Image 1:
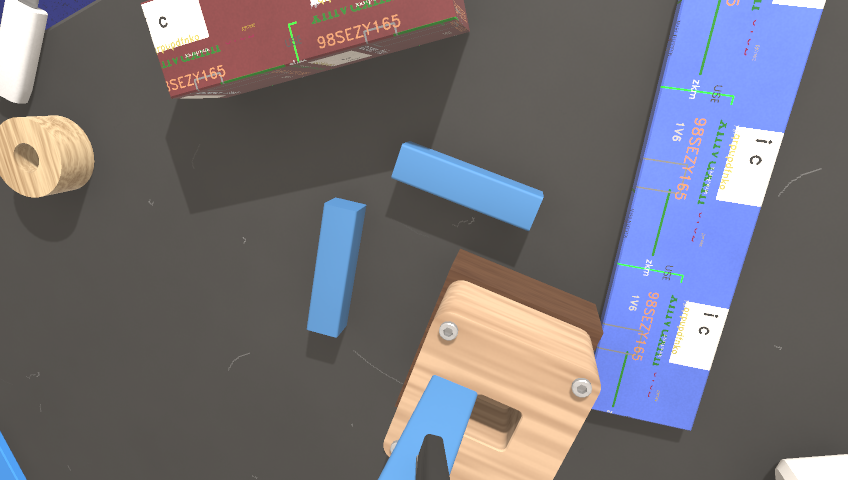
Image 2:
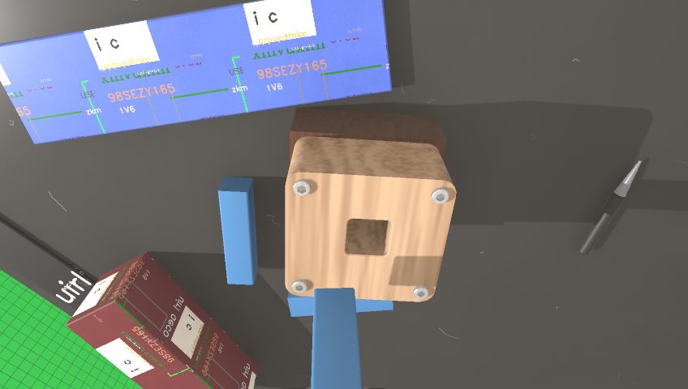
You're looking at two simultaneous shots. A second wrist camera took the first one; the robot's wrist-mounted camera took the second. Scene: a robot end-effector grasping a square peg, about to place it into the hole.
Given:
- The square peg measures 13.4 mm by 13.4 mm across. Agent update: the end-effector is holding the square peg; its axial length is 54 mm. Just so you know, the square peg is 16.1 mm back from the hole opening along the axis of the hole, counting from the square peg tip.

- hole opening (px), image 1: [490, 423]
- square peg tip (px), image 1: [448, 402]
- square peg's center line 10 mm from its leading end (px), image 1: [439, 423]
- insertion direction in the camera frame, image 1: [0.19, -0.25, 0.95]
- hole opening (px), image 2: [368, 238]
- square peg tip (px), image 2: [334, 302]
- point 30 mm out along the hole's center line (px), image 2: [373, 298]
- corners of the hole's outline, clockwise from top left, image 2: [348, 218], [392, 221], [387, 256], [345, 254]
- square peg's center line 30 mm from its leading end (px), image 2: [336, 383]
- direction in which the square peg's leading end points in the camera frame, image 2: [-0.03, -0.56, 0.83]
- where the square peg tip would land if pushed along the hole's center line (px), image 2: [335, 271]
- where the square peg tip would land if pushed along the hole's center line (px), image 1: [456, 374]
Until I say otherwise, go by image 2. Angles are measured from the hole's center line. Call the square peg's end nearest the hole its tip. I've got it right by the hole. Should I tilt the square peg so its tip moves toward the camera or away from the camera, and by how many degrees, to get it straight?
Tip away from the camera, 4°
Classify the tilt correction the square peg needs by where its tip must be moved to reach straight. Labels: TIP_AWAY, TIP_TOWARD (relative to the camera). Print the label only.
TIP_AWAY
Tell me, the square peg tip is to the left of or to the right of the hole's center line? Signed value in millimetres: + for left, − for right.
12
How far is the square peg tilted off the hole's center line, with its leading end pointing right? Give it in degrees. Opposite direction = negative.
-2
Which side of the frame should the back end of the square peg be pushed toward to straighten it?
Left
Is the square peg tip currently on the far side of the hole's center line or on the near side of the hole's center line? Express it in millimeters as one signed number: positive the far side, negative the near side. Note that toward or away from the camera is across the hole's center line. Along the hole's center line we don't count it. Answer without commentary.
14
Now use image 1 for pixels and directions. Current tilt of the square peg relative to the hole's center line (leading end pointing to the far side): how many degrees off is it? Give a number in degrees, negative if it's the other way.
-1
